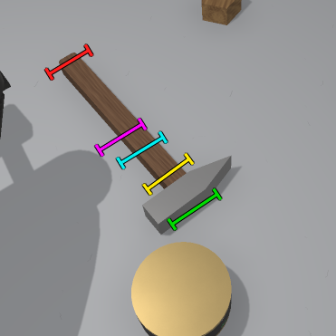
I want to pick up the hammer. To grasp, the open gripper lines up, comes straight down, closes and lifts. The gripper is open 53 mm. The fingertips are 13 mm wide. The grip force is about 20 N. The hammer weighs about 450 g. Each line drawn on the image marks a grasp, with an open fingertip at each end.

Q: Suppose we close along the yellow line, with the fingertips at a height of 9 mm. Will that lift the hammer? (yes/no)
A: yes
